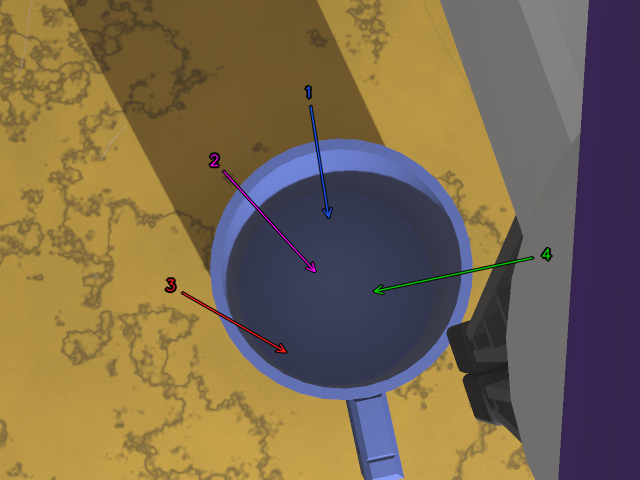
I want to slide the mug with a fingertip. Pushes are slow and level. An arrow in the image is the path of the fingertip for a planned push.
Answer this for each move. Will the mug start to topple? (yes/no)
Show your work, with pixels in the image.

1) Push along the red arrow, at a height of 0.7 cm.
Center of mass: (341, 296)
Path: (182, 292) to (285, 351)
The push is 0.7 cm up, and the edge of the base is 3.7 cm past the center of mass.
Tipping takes table friction over about 5.3, and most tables have less.
Answer: no
